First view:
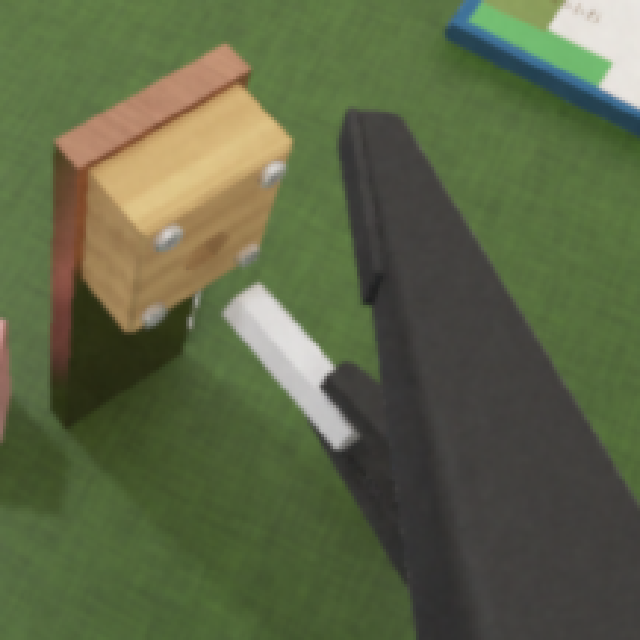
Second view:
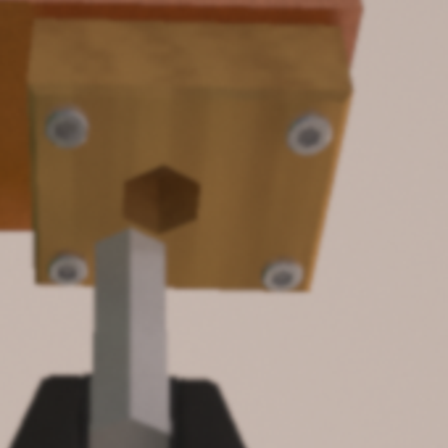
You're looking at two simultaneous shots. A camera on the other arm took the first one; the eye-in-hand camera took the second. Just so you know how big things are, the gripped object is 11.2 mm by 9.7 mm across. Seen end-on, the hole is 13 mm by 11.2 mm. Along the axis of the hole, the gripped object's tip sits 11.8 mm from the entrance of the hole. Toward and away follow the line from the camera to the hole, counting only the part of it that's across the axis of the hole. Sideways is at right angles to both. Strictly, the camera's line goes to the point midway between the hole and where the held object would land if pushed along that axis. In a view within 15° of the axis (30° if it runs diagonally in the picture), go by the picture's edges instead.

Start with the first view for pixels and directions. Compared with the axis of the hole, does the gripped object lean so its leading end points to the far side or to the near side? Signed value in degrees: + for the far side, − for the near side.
1
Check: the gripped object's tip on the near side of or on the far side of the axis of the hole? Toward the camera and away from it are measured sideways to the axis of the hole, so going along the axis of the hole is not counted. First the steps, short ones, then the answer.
The first view: leading end at (243, 300), hole at (206, 251)
The second view: leading end at (129, 258), hole at (160, 200)
Let g be the gap along the axis, d the offset away from the first view's camera, and s the offset to the right in the first view
s ≈ -0.7 mm
In the first view it looks 12.6 mm out along the axis: 0.95 g + 0.32 d = 12.6
In the second view it looks -4.6 mm across the axis (right is positive): -0.94 d + 0.33 s = -4.6
Solving: g = 11.7 mm, d = 4.6 mm
Answer: far side
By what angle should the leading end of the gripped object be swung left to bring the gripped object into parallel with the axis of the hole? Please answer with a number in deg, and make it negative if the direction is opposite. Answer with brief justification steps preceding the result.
Leading end at (243, 300)
30 mm back along its center line: (339, 413)
If it were straight, that would be at (340, 413)
The difference has a component of 0.0 px left
At about 5.1 px/mm, that's 0.0 / 5.1 = 0.0 mm
Its rear end leans asin(0.0 / 30) = 0° that way
Answer: 0
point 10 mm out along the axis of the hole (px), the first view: (236, 287)
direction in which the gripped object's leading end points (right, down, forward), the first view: [-0.56, -0.71, 0.43]
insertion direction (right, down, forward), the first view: [-0.56, -0.71, 0.42]
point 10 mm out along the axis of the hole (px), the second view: (161, 245)
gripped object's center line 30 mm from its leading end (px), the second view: (128, 415)
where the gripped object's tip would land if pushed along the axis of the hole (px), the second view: (129, 206)
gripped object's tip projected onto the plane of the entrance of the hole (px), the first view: (208, 259)
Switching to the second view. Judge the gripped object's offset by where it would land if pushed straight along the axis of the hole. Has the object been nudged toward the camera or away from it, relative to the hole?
Away from it
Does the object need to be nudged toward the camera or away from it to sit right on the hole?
Toward it
